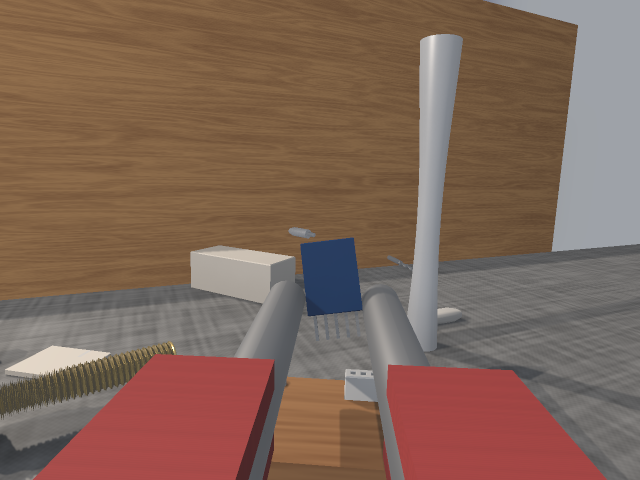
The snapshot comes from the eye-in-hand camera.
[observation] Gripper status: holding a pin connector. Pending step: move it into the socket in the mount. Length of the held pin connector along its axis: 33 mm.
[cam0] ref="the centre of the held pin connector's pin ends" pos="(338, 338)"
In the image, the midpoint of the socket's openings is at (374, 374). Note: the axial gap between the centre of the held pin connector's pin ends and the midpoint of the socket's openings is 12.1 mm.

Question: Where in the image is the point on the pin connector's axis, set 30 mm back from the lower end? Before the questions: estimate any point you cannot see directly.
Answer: (328, 249)

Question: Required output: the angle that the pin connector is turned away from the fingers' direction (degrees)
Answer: 107°

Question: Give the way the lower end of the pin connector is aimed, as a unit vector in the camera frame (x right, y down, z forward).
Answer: [0.11, 0.98, -0.15]

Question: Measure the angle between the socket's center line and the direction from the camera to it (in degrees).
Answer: 62°

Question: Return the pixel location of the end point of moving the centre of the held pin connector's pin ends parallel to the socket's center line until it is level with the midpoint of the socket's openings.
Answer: (337, 372)

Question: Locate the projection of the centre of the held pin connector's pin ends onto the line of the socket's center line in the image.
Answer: (375, 340)

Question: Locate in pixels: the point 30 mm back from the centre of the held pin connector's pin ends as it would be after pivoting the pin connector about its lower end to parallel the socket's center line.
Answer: (341, 250)

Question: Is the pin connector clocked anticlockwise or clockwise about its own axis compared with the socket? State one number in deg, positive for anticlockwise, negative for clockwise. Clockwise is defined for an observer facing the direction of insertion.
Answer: 2

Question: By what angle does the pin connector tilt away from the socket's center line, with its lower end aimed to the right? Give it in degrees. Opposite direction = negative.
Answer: 10

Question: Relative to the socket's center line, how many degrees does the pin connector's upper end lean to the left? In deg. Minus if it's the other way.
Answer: 10

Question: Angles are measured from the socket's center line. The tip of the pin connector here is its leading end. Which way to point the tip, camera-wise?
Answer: Away from the camera.

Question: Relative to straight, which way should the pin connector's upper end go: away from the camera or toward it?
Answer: Its upper end should go toward the camera.

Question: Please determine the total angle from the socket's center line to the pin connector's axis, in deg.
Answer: 19°
